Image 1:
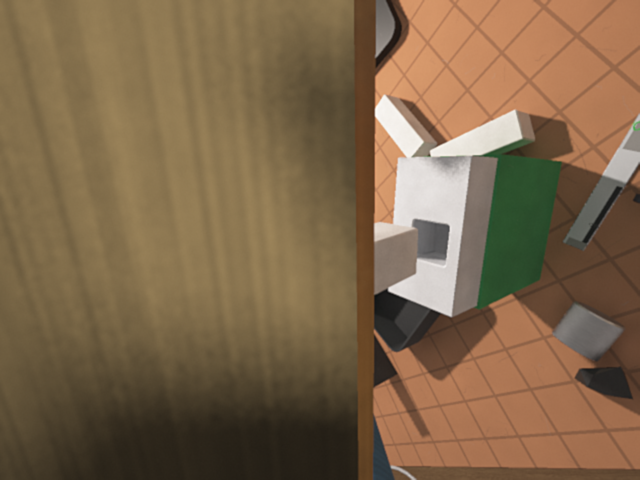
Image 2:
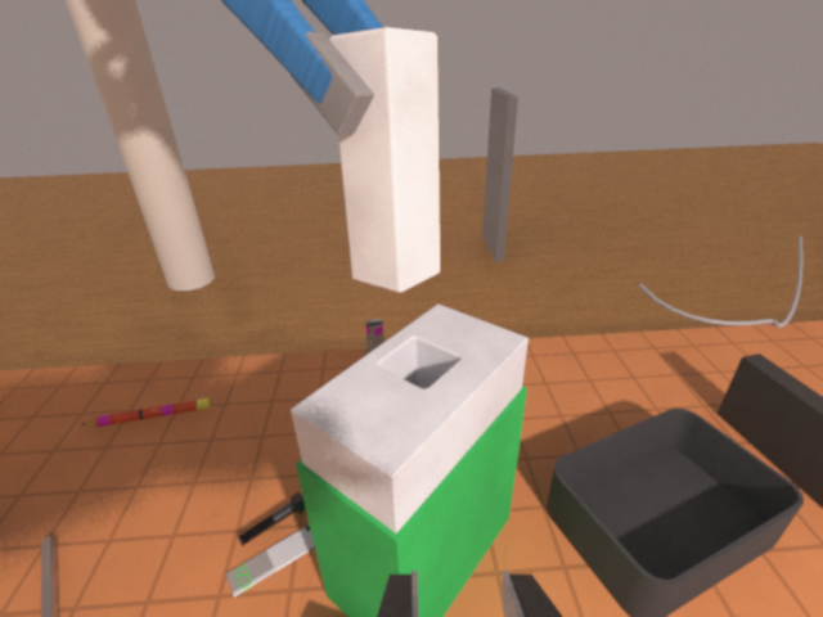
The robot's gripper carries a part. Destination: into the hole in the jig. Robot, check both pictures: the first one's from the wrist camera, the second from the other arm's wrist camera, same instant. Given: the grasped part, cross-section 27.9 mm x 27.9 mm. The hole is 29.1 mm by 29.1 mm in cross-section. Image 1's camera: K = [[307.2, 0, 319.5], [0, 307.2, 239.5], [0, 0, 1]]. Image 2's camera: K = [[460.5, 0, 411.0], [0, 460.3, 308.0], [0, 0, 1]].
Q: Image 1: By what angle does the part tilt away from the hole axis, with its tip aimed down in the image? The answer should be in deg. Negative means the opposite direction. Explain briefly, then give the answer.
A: Tip at (397, 247)
10 mm back along its center line: (387, 250)
If it were straight, that would be at (386, 249)
The difference has a component of 1.8 px down in the image
At about 1.72 px/mm, that's 1.8 / 1.72 = 1.0 mm
Its tail end leans asin(1.0 / 10) = 6° that way, so its tip points up in the image
Answer: -6

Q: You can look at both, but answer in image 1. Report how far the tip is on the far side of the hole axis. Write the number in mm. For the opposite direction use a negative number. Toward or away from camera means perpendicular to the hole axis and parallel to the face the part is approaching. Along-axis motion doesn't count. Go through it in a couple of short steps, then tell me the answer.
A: Image 1: tip at (397, 247), hole at (428, 242)
Image 2: tip at (396, 276), hole at (419, 360)
Let g be the gap along the axis, d the offset away from image 1's camera, and s the offset downward in image 1
s ≈ -0.6 mm
In image 1 it looks 17.8 mm out along the axis: 0.57 g + 0.82 d = 17.8
In image 2 it looks 36.3 mm out along the axis: 0.79 g - 0.19 d + 0.59 s = 36.3
Solving: g = 44.2 mm, d = -9.0 mm
Answer: -9.0
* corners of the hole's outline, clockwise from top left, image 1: (413, 219), (449, 225), (444, 267), (409, 257)
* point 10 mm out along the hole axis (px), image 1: (419, 243)
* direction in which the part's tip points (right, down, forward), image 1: [0.75, -0.20, 0.63]
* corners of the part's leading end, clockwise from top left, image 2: (355, 280), (393, 263), (437, 273), (400, 293)
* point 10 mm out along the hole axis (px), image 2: (419, 343)
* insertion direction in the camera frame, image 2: [0.03, 0.85, 0.53]
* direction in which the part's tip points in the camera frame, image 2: [0.04, 0.90, 0.43]
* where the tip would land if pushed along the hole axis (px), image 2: (400, 357)
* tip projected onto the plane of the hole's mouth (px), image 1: (439, 239)

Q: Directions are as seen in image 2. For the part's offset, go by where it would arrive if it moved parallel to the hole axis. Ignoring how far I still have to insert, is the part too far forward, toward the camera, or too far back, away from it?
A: It's too far back.

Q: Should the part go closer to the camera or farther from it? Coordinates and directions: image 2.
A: Closer

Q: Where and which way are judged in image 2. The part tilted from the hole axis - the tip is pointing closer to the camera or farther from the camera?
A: closer

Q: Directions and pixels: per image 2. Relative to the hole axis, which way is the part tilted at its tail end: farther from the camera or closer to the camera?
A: farther

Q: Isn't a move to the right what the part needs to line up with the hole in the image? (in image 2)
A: Yes
